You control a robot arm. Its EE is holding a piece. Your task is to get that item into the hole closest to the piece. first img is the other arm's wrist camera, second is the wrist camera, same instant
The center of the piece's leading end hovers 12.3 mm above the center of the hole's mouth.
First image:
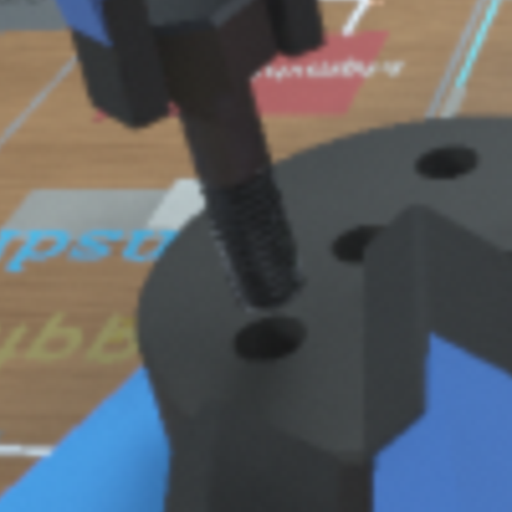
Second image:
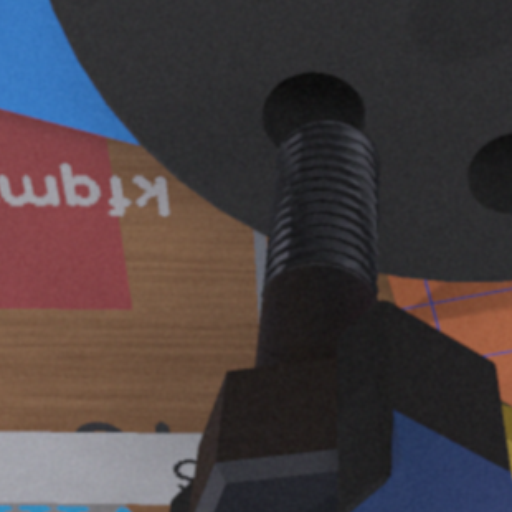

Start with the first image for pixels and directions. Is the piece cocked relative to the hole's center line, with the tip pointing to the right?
yes
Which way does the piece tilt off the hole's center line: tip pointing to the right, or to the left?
right
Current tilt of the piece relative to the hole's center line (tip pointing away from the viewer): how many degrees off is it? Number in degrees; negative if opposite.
+1
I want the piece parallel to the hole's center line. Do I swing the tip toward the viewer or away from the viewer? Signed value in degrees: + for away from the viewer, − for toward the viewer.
-1
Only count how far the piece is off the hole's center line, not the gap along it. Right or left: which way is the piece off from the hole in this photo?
It's off to the right.
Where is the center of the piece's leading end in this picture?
(269, 291)
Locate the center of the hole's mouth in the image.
(269, 338)
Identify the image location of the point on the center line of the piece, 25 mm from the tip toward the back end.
(241, 193)
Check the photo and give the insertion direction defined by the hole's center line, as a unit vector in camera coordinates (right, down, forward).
[0.16, 0.83, 0.54]
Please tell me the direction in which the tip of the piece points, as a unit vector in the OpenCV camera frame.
[0.19, 0.81, 0.56]
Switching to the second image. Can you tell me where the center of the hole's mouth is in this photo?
(314, 117)
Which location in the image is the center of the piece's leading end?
(327, 159)
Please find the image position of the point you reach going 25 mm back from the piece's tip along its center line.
(321, 270)
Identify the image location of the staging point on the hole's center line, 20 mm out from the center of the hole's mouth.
(311, 193)
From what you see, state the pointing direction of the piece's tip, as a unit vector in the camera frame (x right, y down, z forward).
[0.03, -0.72, 0.70]
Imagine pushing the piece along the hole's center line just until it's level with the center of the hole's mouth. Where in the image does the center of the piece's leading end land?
(328, 114)
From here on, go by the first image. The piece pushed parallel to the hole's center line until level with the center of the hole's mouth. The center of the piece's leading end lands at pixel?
(280, 336)
